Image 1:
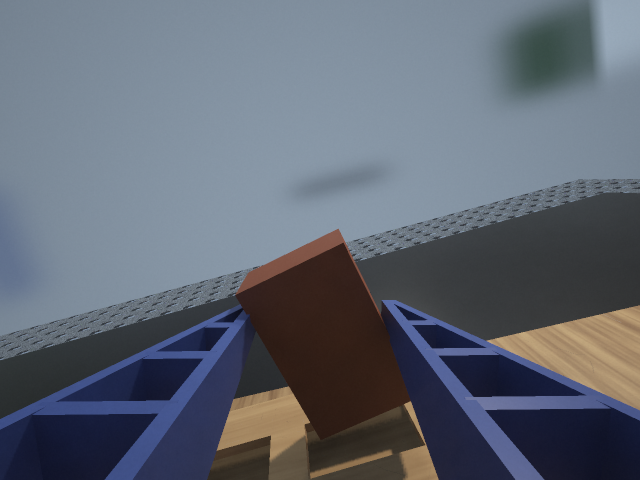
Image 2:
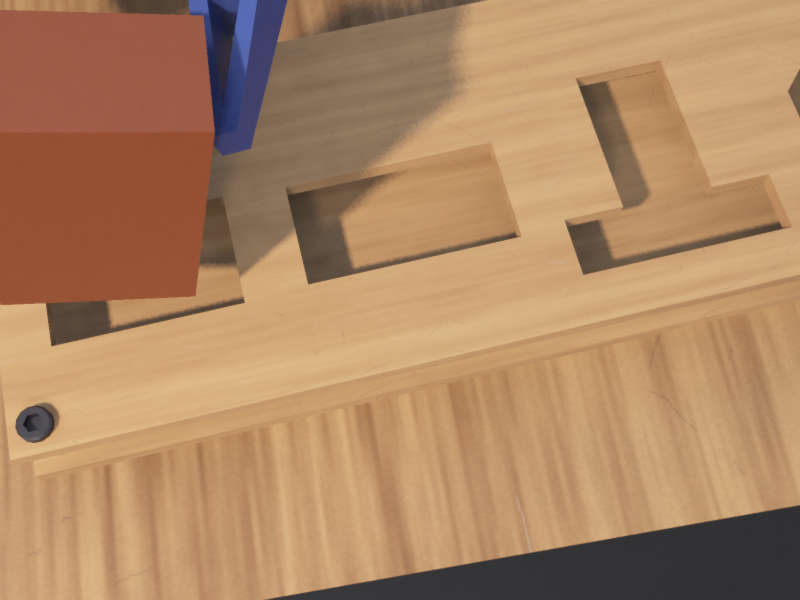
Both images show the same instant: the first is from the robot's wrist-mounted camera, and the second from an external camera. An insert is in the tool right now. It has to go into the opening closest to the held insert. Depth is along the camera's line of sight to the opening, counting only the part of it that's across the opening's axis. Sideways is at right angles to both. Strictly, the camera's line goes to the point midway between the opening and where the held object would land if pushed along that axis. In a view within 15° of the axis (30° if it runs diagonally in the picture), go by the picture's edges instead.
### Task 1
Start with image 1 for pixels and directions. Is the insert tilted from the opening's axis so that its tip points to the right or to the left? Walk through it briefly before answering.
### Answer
Tip at (365,397)
50 mm back along its center line: (298,272)
If it were straight, that would be at (332,259)
The difference has a component of 36.0 px to the left
At about 3.19 px/mm, that's 36.0 / 3.19 = 11.3 mm
Its top leans asin(11.3 / 50) = 13° that way, so its tip points to the right
So: Right
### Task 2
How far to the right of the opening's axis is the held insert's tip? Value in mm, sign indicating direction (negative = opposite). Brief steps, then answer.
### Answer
Tip at (365,397), opening at (359,433)
Gap along the axis ≈ 12.7 mm
Pushed straight in, it lands at (372,428)
Its miss has a component of 14.1 px to the right
Scale that way ≈ 2.87 px/mm
Offset = 14.1 / 2.87 = 4.9 mm
So: 4.9
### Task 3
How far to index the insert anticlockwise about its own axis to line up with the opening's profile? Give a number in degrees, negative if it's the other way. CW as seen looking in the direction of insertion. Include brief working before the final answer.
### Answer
Across its tip, its midline runs from (320,416) to (411,376)
Matched to the opening, that would run from (320,420) to (409,374)
So it's rolled about 5° clockwise
So: 5
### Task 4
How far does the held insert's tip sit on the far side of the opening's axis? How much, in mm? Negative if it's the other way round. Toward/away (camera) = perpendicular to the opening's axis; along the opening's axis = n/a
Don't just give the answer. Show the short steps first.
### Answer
Image 1: tip at (365,397), opening at (359,433)
Image 2: tip at (98,251), opening at (139,269)
Let g be the gap along the axis, d the offset away from image 1's camera, and s the offset to the right in image 1
s ≈ 4.9 mm
In image 1 it looks 10.1 mm out along the axis: 0.75 g + 0.66 d - 0.02 s = 10.1
In image 2 it looks 6.6 mm out along the axis: 0.46 g - 0.83 d + 0.31 s = 6.6
Solving: g = 12.8 mm, d = 1.0 mm
So: 1.0
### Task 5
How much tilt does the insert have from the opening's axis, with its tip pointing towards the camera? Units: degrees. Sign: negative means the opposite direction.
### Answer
-1
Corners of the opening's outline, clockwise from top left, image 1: (304,424), (400,397), (425,445), (308,479)
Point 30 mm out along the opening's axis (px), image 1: (340,357)
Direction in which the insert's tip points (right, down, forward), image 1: [0.45, 0.87, 0.21]
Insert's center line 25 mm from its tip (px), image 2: (93,181)
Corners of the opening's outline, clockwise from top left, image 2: (36,236), (222,196), (244,302), (51,346)
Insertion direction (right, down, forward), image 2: [-0.01, 0.37, 0.93]
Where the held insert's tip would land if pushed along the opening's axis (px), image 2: (115,277)
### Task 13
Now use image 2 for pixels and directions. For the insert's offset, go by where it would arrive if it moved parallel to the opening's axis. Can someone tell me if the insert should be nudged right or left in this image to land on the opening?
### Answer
It should be nudged right.
